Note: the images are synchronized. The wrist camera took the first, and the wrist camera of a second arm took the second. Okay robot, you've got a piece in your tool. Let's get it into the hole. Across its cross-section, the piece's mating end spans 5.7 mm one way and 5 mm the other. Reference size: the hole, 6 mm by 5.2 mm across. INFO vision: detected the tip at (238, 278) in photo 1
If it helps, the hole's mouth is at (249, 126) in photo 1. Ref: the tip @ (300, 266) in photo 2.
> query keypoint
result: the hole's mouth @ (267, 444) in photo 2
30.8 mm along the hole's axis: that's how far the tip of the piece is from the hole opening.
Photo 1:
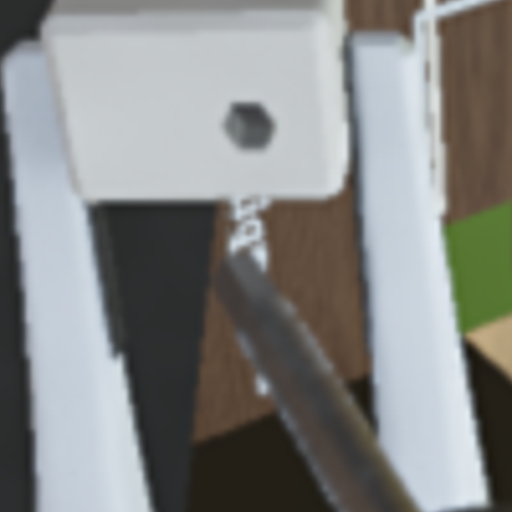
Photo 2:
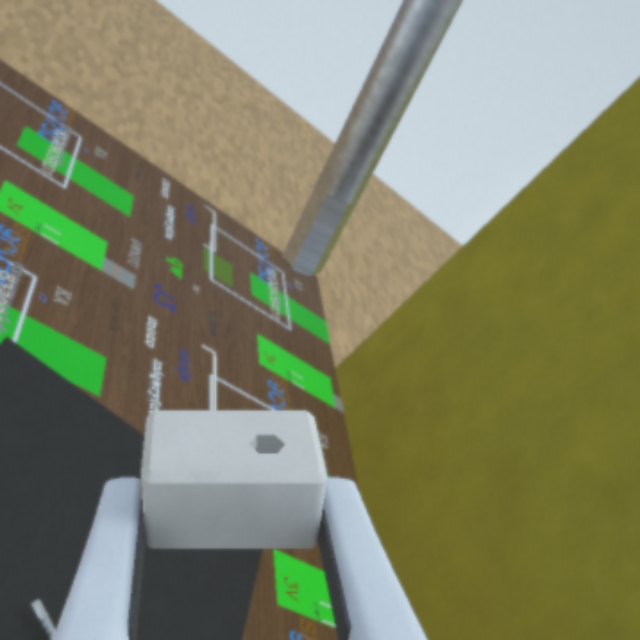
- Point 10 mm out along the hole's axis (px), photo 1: (238, 166)
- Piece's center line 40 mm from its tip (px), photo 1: (364, 486)
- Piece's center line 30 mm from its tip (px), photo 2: (427, 11)
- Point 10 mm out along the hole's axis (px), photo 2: (271, 392)
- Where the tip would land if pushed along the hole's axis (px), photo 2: (281, 450)
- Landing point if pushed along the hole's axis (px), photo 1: (272, 143)
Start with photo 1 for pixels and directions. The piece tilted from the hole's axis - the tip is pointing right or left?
Left
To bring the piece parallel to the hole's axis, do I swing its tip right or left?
Right
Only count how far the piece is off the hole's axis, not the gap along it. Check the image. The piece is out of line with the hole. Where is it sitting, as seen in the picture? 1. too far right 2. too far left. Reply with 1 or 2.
1
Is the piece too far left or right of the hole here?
right
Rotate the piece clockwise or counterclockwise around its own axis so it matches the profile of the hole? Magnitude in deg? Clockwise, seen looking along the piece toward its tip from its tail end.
Counterclockwise, 6 degrees
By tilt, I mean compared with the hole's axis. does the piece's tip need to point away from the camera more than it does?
no
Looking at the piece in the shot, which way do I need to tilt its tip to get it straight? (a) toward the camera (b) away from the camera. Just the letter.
a
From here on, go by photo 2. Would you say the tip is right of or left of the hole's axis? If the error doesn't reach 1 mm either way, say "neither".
Right
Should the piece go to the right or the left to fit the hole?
It should go to the left.
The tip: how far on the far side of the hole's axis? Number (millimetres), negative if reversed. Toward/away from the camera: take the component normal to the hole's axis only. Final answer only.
-1.5
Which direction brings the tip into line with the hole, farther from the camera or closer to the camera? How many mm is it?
Farther, 1.5 mm
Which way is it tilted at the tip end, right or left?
left
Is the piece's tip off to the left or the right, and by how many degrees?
The left, 21°
